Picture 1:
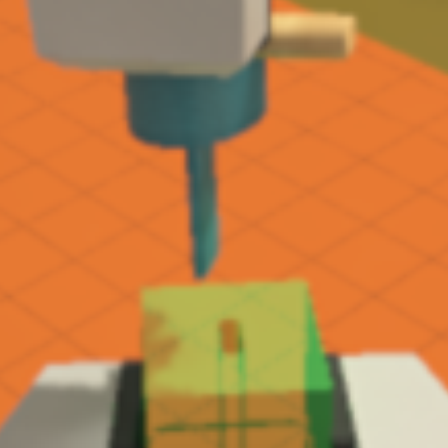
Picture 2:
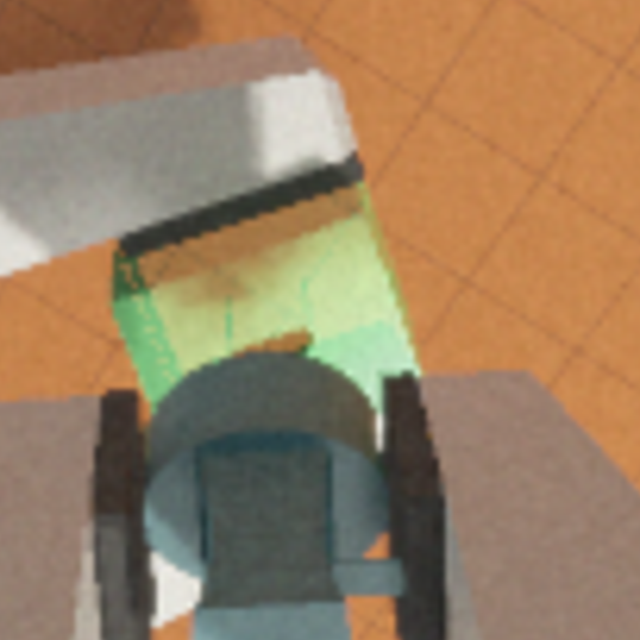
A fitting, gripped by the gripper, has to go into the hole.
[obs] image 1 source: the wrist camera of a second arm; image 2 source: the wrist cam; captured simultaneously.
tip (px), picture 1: x=207, y=265
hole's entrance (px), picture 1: x=230, y=335
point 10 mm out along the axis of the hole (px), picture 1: x=228, y=227
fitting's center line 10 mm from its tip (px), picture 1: x=200, y=150
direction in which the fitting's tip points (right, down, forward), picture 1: [0.07, 0.83, 0.56]
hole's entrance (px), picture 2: x=270, y=351
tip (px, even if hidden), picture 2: x=259, y=363
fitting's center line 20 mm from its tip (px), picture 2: x=264, y=467
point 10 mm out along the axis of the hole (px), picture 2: x=274, y=401
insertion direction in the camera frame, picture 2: [-0.03, -0.46, 0.89]
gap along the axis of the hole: 6.9 mm
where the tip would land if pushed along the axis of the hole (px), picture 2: x=257, y=330
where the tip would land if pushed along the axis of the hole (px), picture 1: x=208, y=338
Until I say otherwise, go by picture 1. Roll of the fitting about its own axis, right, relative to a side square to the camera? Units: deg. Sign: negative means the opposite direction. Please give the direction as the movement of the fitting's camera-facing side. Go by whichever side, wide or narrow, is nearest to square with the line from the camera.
-14.9
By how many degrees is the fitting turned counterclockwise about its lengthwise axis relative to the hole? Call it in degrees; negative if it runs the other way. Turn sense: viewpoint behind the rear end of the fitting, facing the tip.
-16.4
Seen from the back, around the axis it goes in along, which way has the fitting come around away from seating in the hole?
Clockwise
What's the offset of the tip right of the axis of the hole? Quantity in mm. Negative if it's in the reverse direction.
-1.9
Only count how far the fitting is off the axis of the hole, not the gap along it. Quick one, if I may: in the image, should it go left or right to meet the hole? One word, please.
right
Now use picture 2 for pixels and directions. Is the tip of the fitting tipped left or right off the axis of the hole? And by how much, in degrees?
0.3° right
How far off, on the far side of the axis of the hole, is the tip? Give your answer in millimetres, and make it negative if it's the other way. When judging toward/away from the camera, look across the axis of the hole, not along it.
-1.7
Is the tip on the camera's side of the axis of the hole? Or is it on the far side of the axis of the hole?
camera's side
